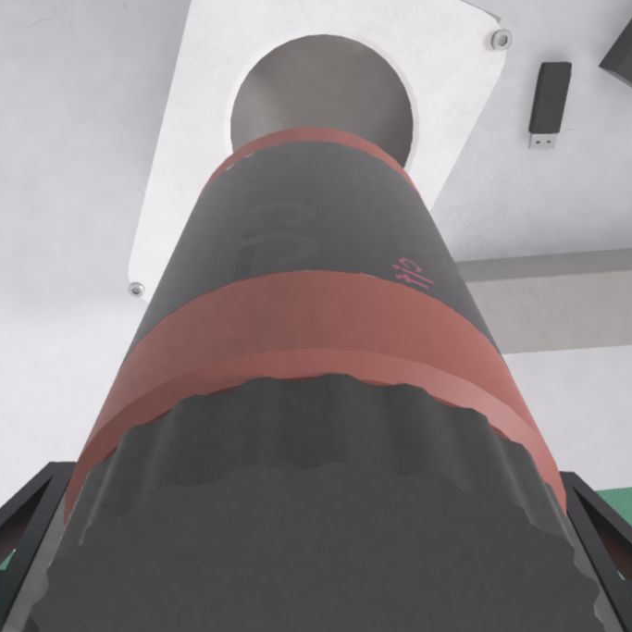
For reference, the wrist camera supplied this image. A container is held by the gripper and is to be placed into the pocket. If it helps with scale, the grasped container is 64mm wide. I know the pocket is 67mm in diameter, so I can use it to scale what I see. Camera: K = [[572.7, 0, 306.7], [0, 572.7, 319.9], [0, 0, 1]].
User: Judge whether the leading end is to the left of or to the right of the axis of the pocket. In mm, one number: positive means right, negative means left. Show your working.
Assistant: Leading end at (309, 245), pocket at (321, 136)
Gap along the axis ≈ 69.3 mm
Pushed straight in, it lands at (308, 169)
Its miss has a component of 15.4 px left
Scale that way ≈ 2.71 px/mm
Offset = 15.4 / 2.71 = 5.7 mm
Final answer: -5.7
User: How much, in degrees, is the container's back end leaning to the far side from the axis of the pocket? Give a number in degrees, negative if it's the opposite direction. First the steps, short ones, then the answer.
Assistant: If it were straight, the container would be seen about 24° from end-on
It's seen about 24° from end-on
Its back end leans 24 - 24 = 0°
Final answer: 0
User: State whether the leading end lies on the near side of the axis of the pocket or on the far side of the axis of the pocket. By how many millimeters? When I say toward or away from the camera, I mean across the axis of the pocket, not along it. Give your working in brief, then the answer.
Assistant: Leading end at (309, 245), pocket at (321, 136)
Gap along the axis ≈ 69.3 mm
Pushed straight in, it lands at (308, 169)
Its miss has a component of 31.7 px to the far side
Scale that way ≈ 2.72 px/mm
Offset = 31.7 / 2.72 = 11.7 mm
Final answer: Far side, 11.7 mm
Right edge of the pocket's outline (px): (413, 130)
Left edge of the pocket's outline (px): (230, 142)
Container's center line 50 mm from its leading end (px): (311, 350)
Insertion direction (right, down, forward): [0.00, -0.53, 0.85]
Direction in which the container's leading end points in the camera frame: [0.00, -0.53, 0.85]
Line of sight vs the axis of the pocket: 14°
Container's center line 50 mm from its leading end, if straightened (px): (311, 350)
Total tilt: 0°
